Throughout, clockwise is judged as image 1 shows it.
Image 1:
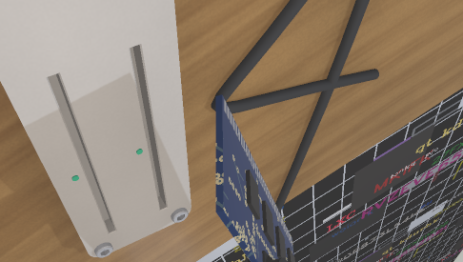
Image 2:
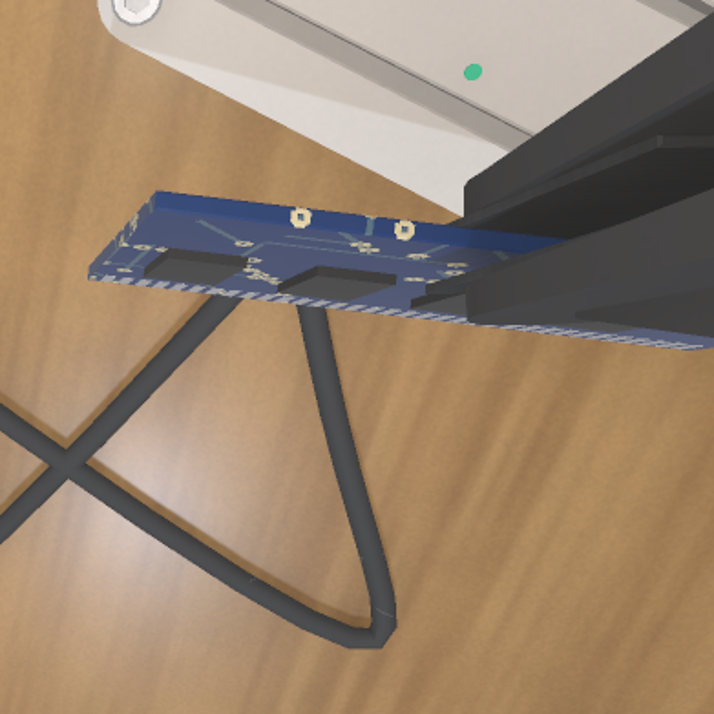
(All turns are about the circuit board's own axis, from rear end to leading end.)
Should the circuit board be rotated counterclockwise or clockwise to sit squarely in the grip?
Counterclockwise
